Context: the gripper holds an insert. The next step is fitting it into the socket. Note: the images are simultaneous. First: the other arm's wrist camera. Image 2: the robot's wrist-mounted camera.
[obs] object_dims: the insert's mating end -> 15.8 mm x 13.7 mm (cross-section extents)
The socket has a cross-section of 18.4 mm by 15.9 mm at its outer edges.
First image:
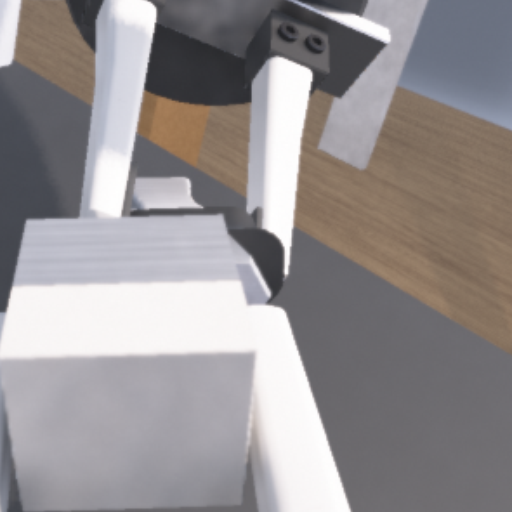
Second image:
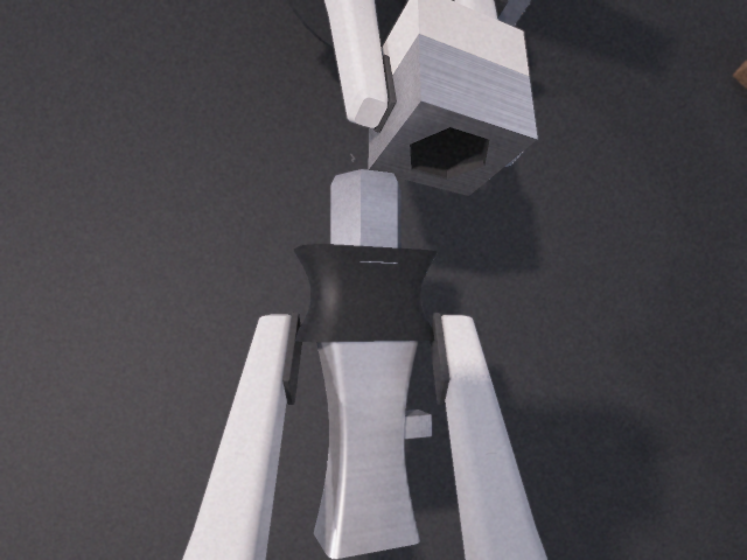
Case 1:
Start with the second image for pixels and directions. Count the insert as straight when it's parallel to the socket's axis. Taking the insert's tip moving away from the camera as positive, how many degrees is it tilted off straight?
-16.4°
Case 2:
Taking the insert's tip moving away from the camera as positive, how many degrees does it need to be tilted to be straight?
16.4°
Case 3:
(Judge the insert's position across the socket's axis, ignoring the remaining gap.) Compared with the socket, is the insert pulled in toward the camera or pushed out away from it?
Pulled in
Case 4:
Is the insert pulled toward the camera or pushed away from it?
pulled
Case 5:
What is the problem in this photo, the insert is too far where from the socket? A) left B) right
A
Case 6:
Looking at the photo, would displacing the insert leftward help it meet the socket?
No
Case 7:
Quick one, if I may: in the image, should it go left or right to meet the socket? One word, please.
right
